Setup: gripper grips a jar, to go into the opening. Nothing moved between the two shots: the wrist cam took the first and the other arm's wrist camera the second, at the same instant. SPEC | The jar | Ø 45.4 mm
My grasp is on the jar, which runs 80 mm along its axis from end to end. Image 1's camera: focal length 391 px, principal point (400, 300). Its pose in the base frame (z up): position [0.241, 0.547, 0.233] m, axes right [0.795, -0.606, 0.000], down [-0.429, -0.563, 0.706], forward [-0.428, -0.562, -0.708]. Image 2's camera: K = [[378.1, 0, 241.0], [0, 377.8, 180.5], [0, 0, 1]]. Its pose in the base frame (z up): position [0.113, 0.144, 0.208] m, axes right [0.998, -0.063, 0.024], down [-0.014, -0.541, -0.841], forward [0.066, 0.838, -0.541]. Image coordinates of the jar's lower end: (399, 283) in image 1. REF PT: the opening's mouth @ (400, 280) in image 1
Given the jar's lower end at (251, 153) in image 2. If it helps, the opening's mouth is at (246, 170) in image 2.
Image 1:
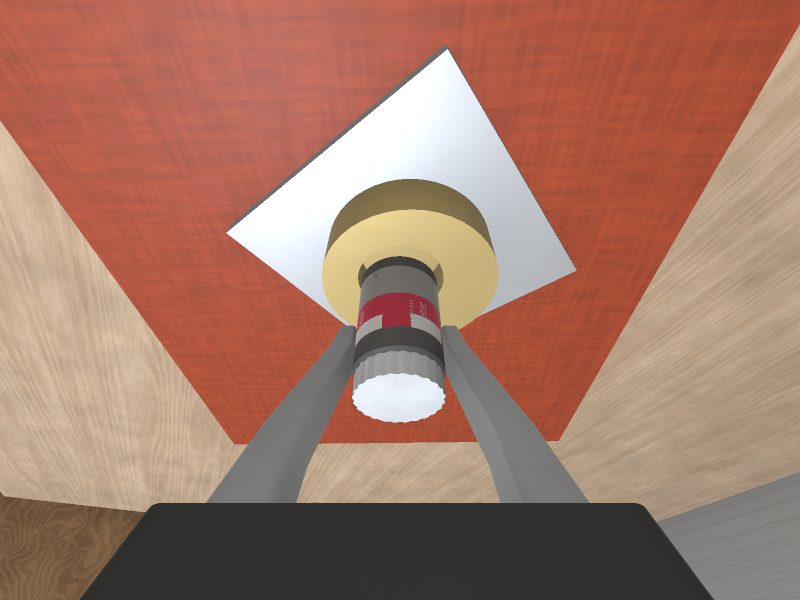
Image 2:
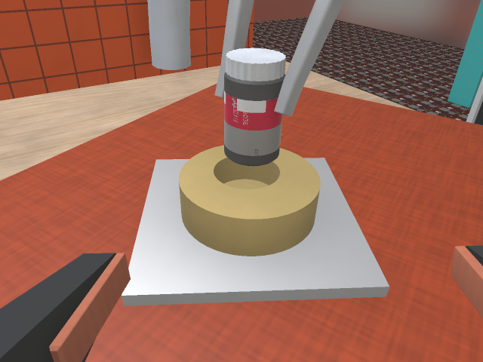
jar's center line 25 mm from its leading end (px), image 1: (399, 313)
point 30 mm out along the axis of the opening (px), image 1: (400, 314)
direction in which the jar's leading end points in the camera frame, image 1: [0.00, -0.71, 0.71]
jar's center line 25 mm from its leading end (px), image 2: (252, 125)
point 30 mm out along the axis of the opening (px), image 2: (248, 138)
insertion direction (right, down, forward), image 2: [-0.02, 0.84, 0.54]
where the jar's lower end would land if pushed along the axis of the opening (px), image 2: (251, 166)
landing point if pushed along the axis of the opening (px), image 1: (399, 270)
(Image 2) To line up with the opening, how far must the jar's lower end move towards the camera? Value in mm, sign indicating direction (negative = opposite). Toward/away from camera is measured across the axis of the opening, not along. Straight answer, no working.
7.6
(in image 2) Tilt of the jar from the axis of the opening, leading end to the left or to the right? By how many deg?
0°
